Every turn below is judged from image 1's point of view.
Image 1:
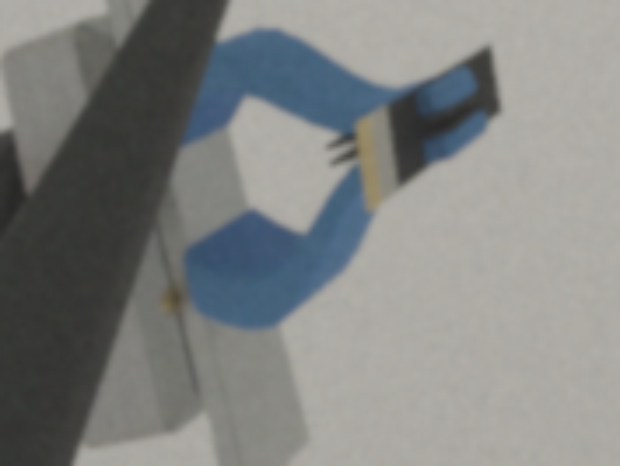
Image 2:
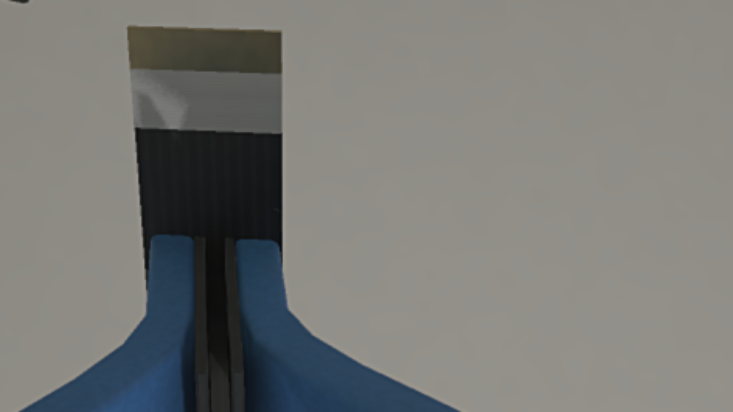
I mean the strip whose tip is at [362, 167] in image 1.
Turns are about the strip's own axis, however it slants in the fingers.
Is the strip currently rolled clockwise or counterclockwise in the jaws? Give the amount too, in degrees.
clockwise, 10.5°
